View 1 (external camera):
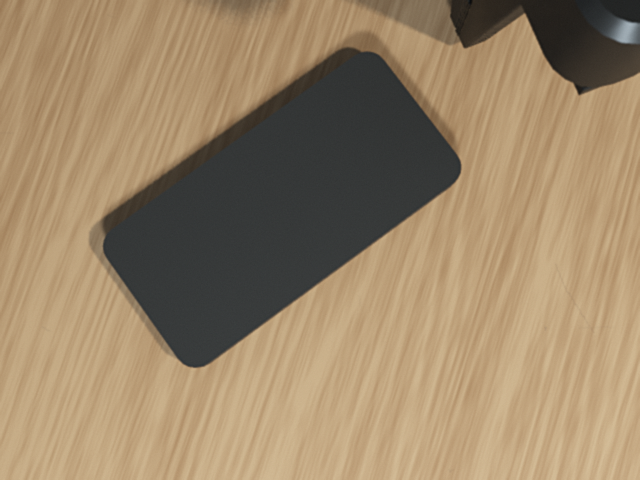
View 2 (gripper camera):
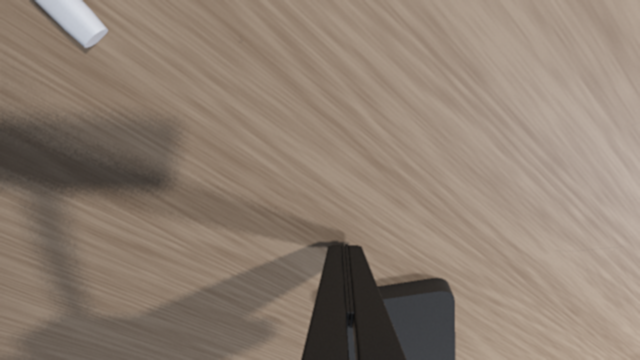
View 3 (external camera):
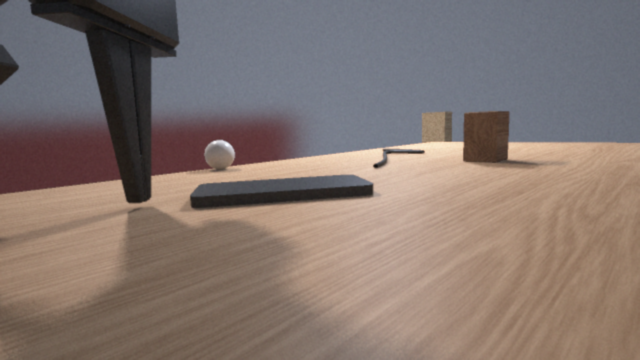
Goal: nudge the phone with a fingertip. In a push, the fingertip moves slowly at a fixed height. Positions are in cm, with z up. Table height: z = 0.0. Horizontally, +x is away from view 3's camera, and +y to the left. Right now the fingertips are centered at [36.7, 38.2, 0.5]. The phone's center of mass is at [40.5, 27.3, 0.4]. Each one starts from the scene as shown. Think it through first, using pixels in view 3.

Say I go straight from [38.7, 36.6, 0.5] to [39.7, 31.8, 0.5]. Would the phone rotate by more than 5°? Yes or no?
Center of mass: [282, 188]
Path: [170, 196] to [229, 192]
The line of the push goes through the center of mass.
That leaves almost no lever to turn it.
Answer: No

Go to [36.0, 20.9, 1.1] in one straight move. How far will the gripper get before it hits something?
Path of the gripper's tip: [139, 201] to [360, 188]
Height above the table: 0.5 cm to 1.1 cm
After 3.4 cm, a finger hits the phone at [192, 149].
Answer: About 3.4 cm
